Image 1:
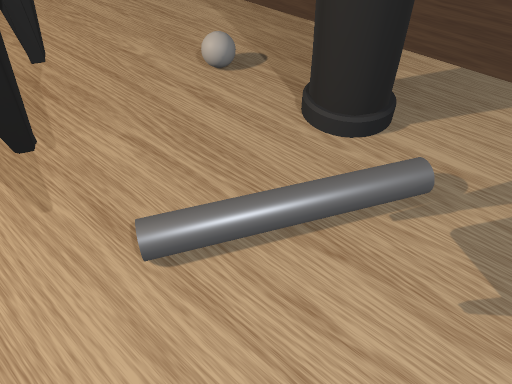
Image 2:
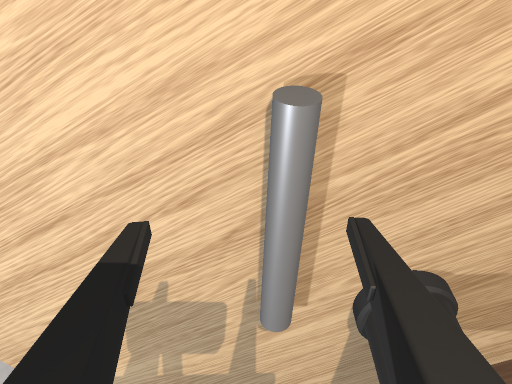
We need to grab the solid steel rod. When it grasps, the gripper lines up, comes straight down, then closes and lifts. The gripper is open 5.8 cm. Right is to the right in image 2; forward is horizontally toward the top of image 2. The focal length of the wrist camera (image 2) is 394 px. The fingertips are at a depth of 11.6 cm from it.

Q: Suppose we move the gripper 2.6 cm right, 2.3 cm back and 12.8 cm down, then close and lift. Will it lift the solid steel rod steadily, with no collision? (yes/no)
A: no
